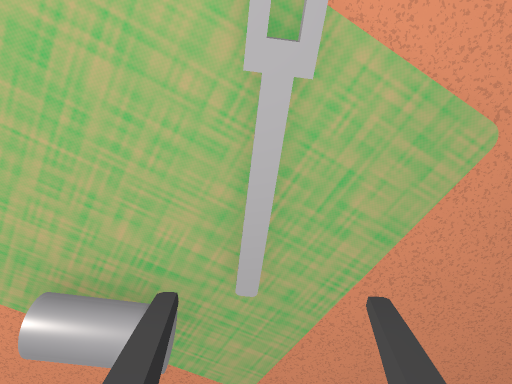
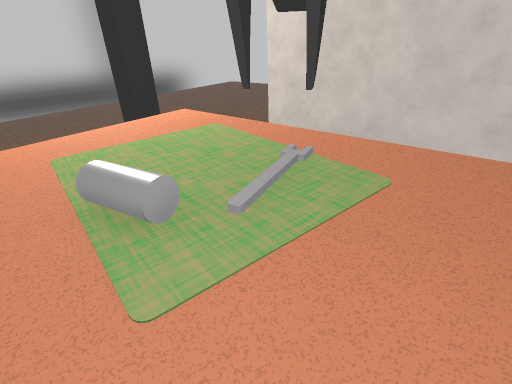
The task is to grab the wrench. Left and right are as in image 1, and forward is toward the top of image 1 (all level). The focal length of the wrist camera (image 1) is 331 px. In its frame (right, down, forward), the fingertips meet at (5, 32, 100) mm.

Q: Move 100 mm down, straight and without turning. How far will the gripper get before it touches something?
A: About 91 mm

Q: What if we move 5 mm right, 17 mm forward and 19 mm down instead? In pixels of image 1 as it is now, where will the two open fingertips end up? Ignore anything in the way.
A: (201, 215) and (375, 219)

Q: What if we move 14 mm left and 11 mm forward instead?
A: (125, 267) and (324, 271)

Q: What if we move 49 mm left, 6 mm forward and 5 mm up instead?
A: (0, 290) and (199, 294)
